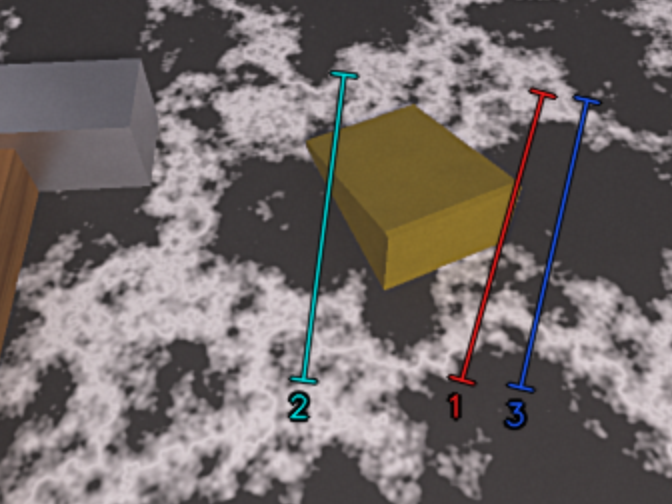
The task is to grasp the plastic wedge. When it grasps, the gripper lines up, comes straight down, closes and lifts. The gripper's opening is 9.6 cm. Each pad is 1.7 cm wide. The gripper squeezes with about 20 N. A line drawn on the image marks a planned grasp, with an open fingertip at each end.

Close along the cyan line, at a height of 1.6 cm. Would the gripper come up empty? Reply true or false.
true
